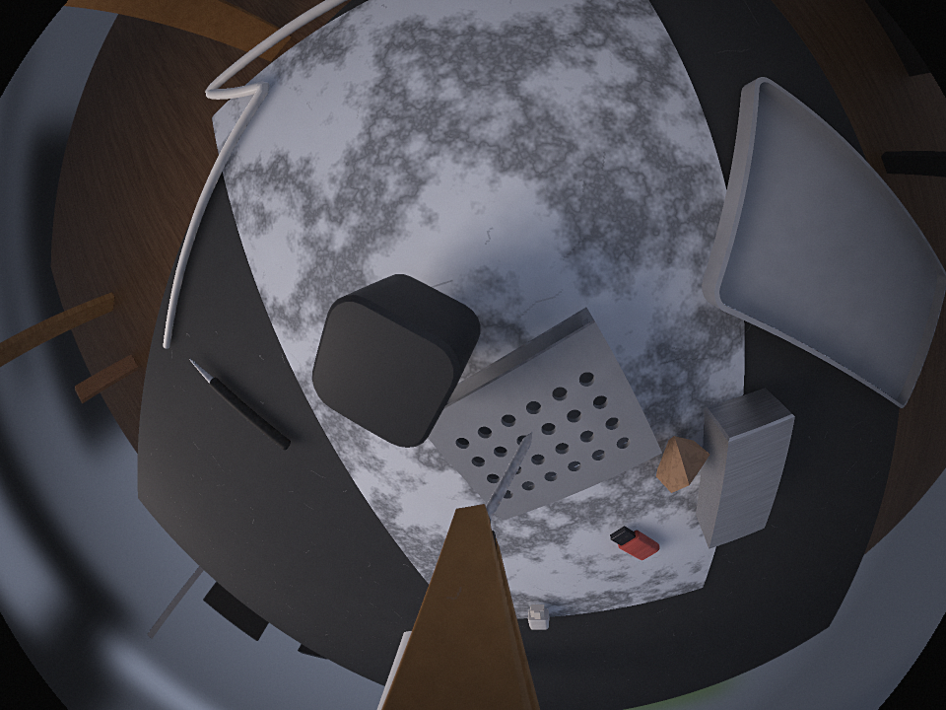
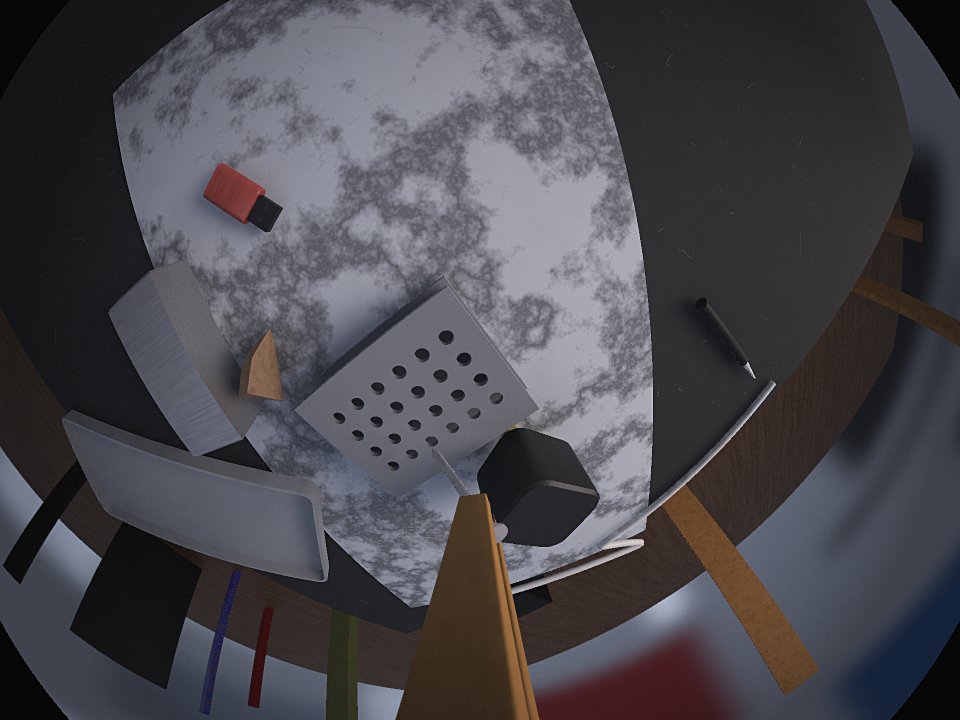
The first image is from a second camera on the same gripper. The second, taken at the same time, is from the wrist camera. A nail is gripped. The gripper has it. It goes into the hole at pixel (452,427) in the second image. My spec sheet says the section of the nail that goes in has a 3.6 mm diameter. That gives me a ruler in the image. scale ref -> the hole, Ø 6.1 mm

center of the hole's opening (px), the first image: [508, 420]
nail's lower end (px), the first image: [531, 432]
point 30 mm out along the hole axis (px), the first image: [500, 469]
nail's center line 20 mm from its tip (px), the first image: [512, 469]
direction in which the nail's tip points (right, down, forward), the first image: [0.45, -0.47, 0.76]
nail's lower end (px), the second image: [432, 449]
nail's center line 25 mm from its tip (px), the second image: [455, 480]
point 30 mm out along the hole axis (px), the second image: [459, 473]
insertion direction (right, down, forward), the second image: [-0.16, -0.42, 0.89]
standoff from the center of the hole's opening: 11 mm
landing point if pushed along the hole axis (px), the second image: [431, 434]
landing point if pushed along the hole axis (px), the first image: [532, 416]
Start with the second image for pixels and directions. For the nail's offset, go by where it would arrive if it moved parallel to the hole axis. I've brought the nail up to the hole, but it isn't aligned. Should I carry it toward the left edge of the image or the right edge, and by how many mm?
The right edge, 10 mm
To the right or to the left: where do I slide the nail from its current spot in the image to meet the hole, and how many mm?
To the right, 10 mm
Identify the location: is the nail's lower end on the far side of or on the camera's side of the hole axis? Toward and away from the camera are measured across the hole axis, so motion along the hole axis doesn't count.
far side
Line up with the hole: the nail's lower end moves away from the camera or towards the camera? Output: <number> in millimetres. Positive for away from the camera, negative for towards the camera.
-2
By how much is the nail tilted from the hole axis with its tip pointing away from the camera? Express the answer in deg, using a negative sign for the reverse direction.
8
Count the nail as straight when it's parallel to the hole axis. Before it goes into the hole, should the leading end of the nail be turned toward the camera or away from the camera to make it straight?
toward
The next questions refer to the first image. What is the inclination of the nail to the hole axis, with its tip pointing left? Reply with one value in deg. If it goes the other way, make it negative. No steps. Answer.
-17
